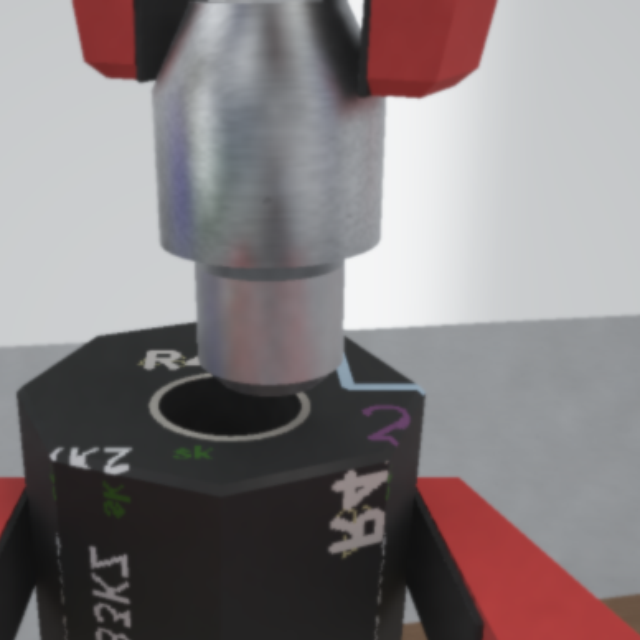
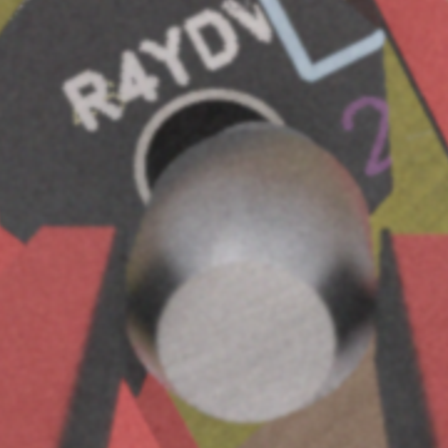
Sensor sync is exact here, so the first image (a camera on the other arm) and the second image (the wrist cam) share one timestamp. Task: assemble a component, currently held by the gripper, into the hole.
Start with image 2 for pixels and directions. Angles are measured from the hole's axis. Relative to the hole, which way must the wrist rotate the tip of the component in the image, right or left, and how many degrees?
Left, 2 degrees
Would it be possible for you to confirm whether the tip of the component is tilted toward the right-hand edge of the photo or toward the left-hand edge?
It is tilted toward the right-hand edge.
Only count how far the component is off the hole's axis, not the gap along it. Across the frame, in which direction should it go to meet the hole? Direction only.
left
